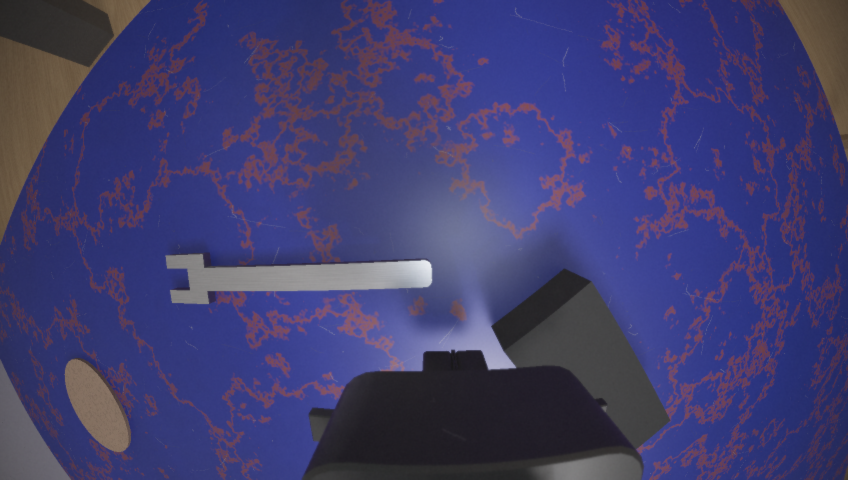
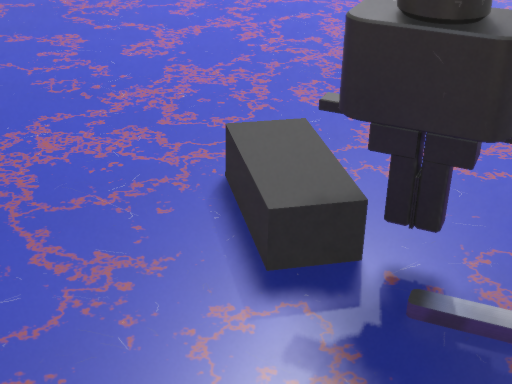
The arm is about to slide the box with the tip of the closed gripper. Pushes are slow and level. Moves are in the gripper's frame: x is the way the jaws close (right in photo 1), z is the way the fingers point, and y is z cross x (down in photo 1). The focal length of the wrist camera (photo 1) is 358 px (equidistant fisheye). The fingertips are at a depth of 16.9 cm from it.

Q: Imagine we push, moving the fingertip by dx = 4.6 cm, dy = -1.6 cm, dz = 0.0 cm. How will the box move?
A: It slides, and turns clockwise by about 25° (seen from above).
